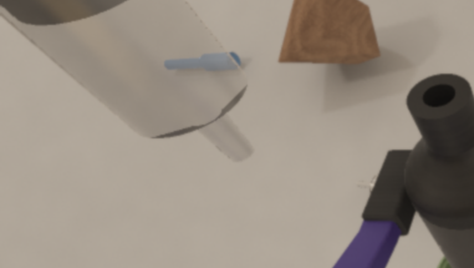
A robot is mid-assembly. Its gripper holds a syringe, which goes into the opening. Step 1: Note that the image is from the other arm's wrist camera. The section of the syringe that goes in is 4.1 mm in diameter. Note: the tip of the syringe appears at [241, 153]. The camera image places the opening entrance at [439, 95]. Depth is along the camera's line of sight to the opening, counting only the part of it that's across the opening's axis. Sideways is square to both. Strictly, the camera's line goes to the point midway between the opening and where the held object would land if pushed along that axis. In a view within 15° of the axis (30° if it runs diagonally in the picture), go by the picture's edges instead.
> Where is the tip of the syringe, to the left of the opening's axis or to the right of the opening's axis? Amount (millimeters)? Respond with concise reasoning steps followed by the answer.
Tip at [241, 153], opening at [439, 95]
Gap along the axis ≈ 0.3 mm
Pushed straight in, it lands at [243, 154]
Its miss has a component of 197.4 px left
Scale that way ≈ 7.23 px/mm
Offset = 197.4 / 7.23 = 27.3 mm
Answer: Left, 27.3 mm
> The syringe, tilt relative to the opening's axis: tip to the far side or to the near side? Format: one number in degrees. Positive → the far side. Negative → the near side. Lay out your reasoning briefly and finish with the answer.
Tip at [241, 153]
20 mm back along its center line: [138, 44]
If it were straight, that would be at [139, 46]
The difference has a component of 1.8 px to the far side
At about 4.62 px/mm, that's 1.8 / 4.62 = 0.4 mm
Its rear end leans asin(0.4 / 20) = 1° that way, so its tip points to the near side
Answer: -1
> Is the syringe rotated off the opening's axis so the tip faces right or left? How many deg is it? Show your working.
Tip at [241, 153]
20 mm back along its center line: [138, 44]
If it were straight, that would be at [139, 46]
The difference has a component of 0.2 px left
At about 10.7 px/mm, that's 0.2 / 10.7 = 0.0 mm
Its rear end leans asin(0.0 / 20) = 0° that way
Answer: 0°
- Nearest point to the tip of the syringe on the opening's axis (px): [438, 93]
